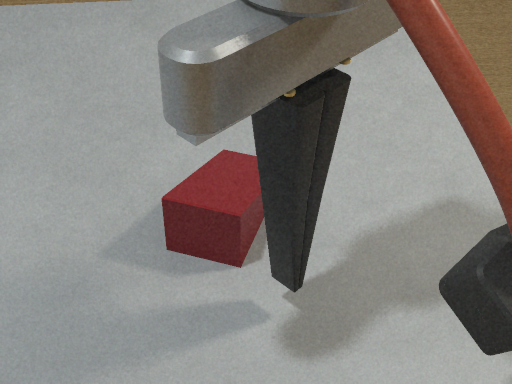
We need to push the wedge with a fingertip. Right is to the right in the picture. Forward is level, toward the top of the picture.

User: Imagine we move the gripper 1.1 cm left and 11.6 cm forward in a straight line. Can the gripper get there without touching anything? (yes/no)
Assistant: no
